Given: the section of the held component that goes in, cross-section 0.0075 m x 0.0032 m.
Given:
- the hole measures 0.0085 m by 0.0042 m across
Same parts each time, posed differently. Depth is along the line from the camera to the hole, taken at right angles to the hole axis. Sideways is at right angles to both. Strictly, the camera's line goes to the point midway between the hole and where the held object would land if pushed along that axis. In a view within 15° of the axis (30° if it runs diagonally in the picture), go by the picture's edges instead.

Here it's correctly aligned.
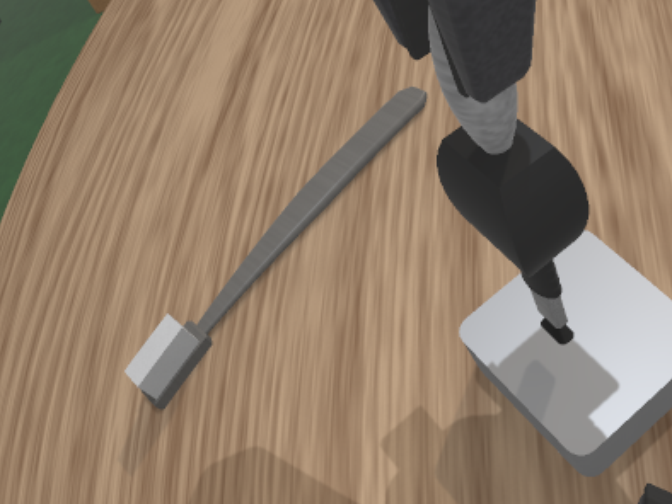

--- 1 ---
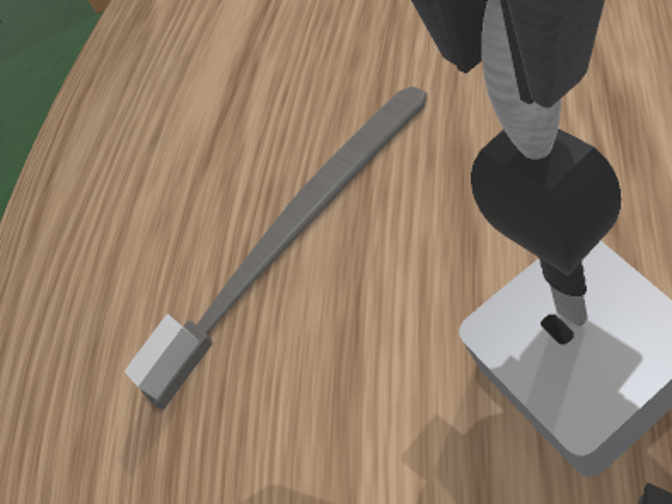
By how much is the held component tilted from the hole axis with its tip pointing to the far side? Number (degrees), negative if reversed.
0.5

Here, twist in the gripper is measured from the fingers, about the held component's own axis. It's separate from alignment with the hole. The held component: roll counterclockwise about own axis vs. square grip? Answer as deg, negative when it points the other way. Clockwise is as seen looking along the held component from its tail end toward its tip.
0.0

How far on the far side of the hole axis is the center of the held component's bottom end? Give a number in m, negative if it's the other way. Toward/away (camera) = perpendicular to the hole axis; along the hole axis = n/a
0.0016
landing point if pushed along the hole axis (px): [572, 317]
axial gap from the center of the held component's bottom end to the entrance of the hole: 0.0014 m

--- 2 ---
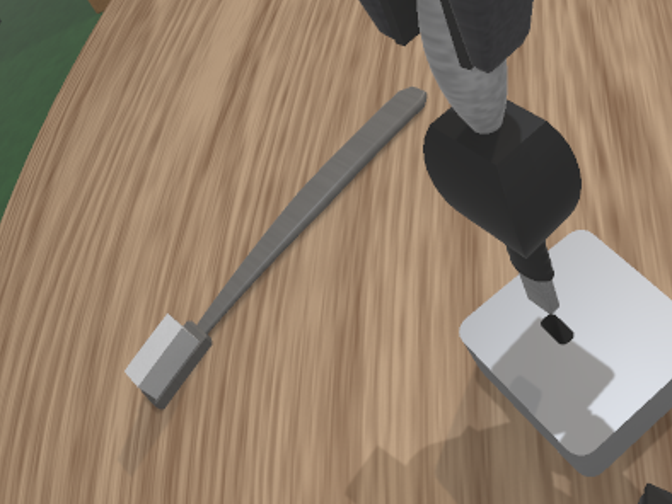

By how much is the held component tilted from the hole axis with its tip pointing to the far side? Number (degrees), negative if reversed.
0.5

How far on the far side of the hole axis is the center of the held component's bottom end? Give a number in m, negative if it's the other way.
0.0022
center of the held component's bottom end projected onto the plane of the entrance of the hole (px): [550, 322]
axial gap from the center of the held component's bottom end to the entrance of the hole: 0.0093 m

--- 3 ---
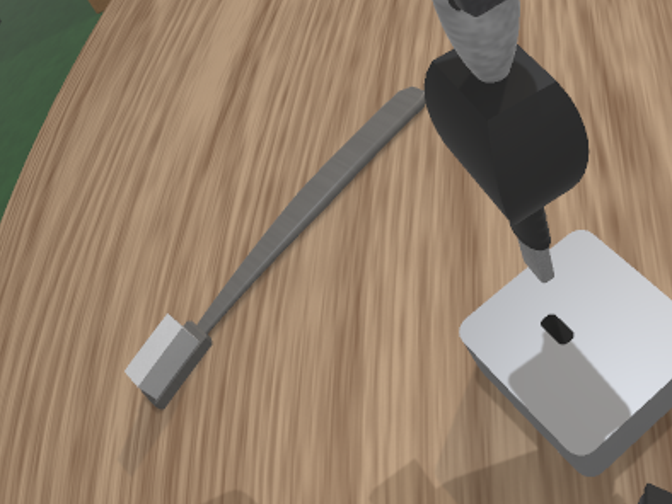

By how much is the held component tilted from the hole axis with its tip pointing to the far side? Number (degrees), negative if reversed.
4.4

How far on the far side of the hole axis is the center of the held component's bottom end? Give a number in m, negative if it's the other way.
0.0019
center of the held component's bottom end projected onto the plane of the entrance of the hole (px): [556, 321]
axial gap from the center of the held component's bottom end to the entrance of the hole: 0.0221 m

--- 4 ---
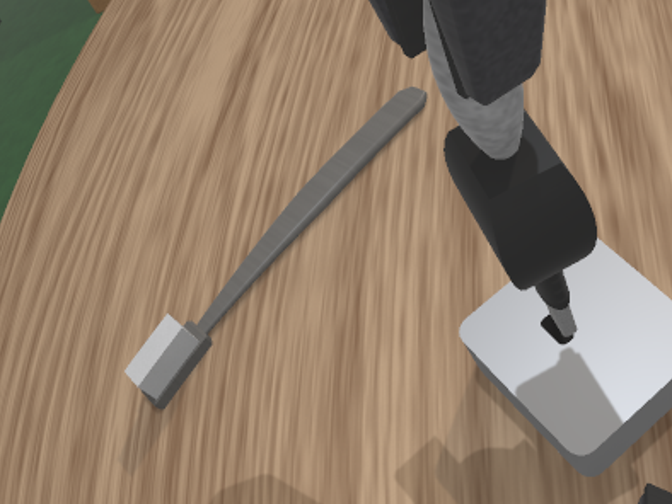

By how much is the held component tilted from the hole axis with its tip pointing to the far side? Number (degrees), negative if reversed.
1.9

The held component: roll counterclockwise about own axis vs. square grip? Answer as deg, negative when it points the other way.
-13.5

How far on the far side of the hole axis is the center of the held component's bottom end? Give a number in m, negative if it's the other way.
-0.0060
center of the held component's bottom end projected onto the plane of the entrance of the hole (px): [572, 349]
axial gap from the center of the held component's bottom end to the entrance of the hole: 0.0131 m

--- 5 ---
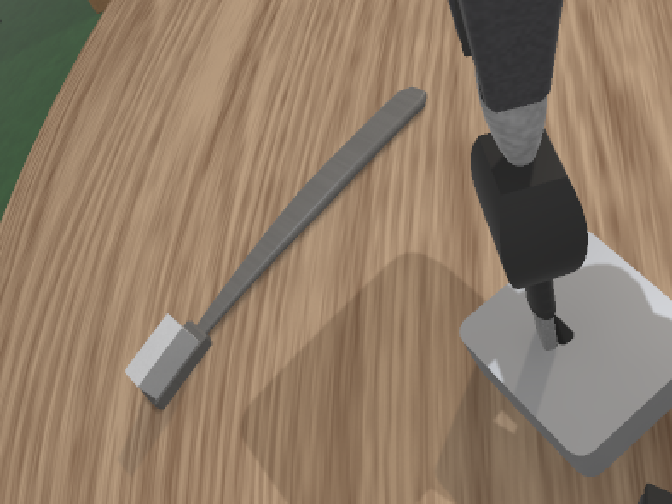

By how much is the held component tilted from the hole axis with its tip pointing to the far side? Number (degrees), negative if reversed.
-3.1

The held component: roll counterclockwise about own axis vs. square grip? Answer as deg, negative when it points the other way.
0.0

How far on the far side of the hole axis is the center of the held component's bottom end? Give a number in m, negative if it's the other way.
-0.0012
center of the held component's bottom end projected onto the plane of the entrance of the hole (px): [546, 337]
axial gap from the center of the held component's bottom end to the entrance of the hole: 0.0005 m

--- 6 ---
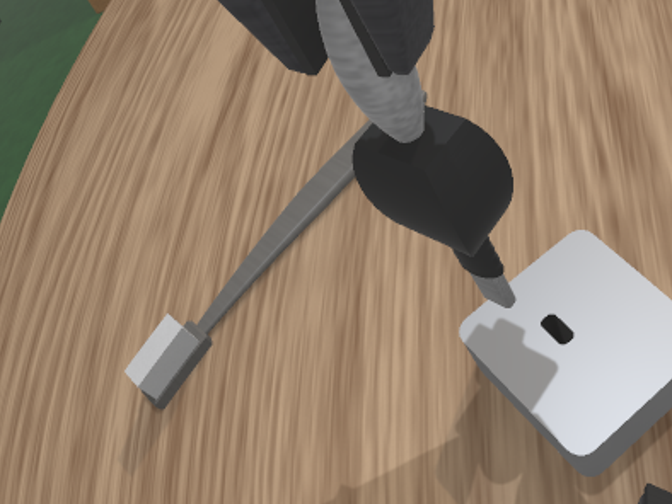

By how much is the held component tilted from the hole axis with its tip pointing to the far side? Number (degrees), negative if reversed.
1.2

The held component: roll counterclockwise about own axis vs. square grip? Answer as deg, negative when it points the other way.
-13.7

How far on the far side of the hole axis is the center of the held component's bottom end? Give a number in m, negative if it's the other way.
0.0067
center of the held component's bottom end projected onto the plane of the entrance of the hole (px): [510, 320]
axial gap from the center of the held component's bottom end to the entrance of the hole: 0.0100 m

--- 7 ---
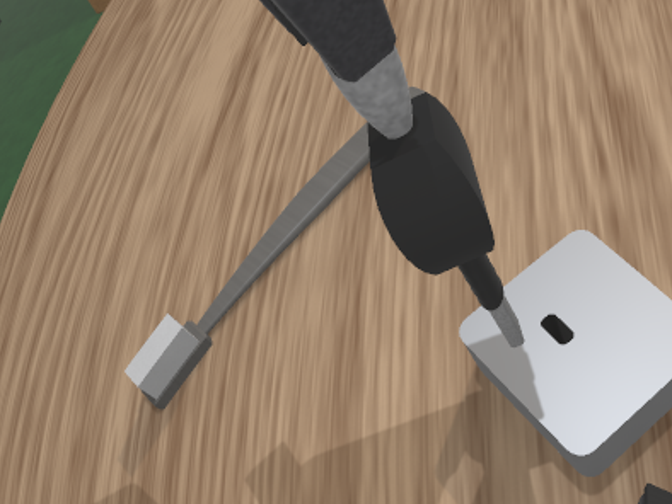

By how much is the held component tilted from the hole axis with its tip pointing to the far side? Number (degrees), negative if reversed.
-10.9

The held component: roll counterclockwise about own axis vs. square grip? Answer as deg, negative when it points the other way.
-23.6

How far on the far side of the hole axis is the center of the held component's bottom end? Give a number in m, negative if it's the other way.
-0.0035
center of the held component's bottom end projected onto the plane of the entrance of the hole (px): [525, 356]
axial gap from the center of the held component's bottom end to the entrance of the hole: 0.0112 m
